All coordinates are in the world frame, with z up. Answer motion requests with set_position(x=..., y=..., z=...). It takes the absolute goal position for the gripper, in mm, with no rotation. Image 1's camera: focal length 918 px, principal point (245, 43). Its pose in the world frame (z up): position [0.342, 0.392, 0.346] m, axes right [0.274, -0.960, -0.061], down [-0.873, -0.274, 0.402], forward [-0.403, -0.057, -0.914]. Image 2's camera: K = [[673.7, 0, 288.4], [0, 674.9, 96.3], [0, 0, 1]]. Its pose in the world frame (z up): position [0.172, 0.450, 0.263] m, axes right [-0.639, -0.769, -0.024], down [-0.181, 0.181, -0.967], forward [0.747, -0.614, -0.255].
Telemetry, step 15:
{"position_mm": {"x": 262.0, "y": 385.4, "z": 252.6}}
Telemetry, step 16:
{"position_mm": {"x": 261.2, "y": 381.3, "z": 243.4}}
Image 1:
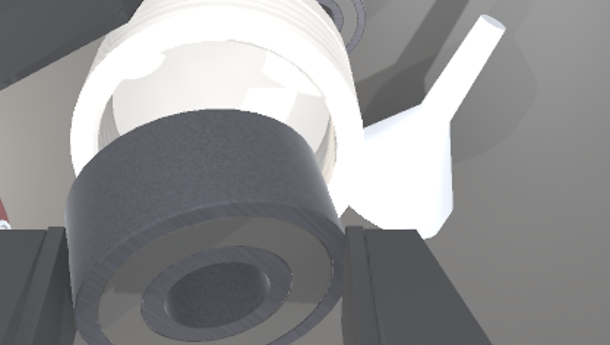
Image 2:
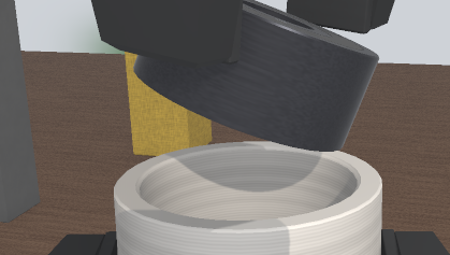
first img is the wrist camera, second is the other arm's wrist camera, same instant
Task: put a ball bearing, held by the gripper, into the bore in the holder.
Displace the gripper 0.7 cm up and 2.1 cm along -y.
set_position(x=261.2, y=360.3, z=250.4)
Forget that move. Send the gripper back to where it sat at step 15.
set_position(x=262.0, y=385.4, z=252.6)
